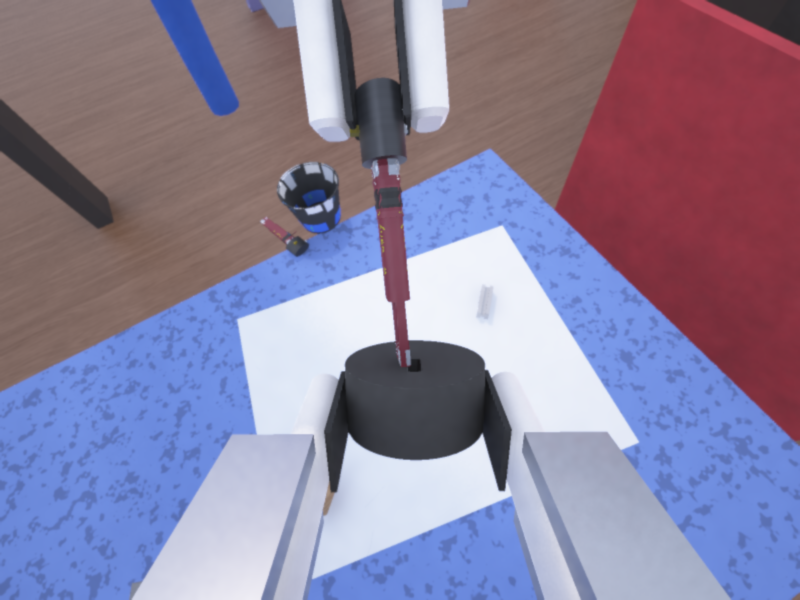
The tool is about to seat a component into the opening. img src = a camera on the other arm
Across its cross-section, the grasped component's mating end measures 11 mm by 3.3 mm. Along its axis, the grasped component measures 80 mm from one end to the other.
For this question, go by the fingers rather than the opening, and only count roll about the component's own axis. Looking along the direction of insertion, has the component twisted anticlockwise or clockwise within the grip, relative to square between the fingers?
anticlockwise

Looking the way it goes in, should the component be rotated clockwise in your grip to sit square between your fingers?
Yes

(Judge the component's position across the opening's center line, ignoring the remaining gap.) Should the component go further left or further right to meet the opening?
right

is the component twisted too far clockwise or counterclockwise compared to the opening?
counterclockwise

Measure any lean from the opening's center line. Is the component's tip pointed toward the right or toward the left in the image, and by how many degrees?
Toward the right, 5°

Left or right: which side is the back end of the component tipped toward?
Left
